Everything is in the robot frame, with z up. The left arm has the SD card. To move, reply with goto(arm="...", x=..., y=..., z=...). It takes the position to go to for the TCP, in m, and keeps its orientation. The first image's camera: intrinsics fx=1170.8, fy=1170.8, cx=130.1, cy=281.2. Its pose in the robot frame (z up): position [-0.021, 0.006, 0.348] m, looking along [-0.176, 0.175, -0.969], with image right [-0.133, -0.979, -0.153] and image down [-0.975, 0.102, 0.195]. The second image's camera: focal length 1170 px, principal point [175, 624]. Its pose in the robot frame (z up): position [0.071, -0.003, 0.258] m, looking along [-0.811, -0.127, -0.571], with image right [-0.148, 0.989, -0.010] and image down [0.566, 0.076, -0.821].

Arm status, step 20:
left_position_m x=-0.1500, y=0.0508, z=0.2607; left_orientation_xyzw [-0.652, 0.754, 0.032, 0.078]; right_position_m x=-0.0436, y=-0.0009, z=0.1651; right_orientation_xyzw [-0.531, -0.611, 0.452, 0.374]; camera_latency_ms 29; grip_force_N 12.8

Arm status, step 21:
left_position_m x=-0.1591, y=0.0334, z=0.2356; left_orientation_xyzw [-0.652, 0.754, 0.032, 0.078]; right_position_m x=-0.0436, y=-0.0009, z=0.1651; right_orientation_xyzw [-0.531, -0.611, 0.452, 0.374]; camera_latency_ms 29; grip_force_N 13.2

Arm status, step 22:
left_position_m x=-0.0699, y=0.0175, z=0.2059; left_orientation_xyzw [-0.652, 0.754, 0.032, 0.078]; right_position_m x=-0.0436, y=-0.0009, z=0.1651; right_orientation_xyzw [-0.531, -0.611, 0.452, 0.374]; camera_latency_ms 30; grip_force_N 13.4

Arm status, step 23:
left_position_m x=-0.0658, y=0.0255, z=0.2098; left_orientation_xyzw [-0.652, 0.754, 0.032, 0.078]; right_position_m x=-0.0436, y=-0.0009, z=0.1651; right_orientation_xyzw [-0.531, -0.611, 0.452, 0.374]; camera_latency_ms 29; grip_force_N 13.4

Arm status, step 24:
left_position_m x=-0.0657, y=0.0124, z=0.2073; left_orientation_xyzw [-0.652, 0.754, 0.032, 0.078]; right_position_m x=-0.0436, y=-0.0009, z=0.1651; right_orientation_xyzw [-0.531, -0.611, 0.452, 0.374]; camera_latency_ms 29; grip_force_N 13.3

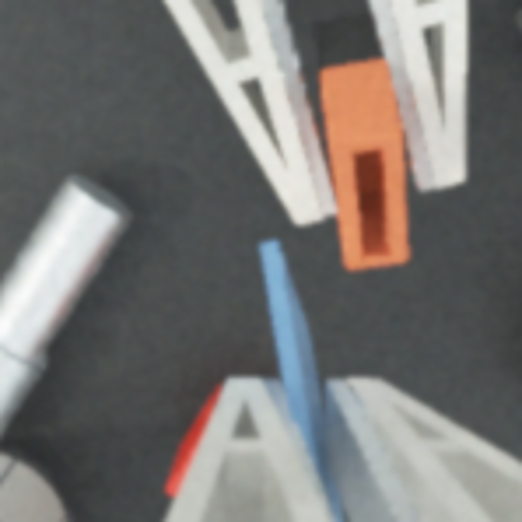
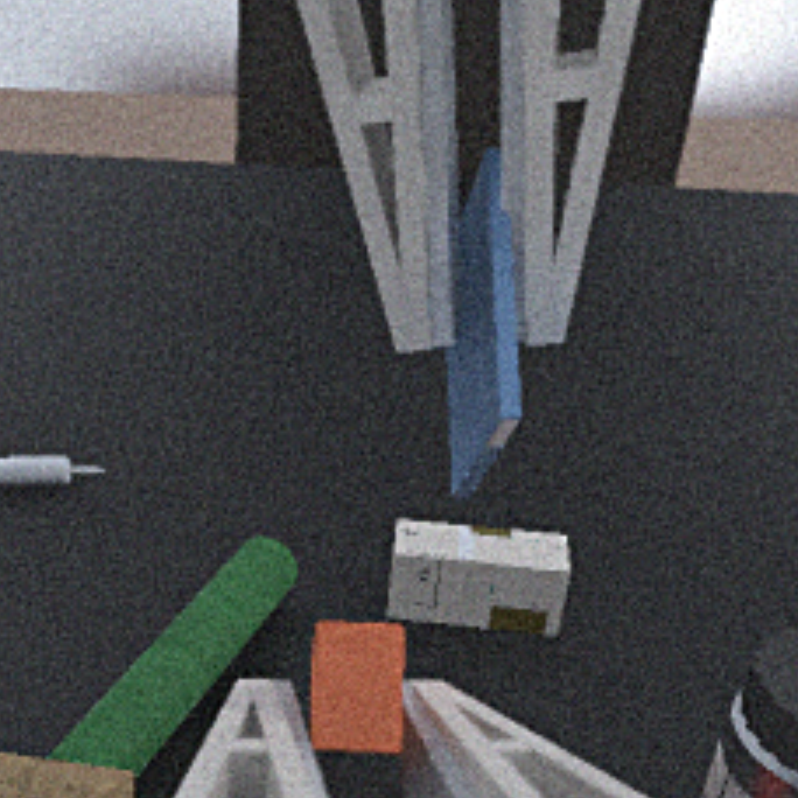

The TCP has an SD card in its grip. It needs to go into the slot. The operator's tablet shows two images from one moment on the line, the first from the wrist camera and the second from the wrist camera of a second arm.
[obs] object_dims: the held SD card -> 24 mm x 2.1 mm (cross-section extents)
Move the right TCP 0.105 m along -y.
goto(arm="right", x=-0.0436, y=-0.1059, z=0.1651)
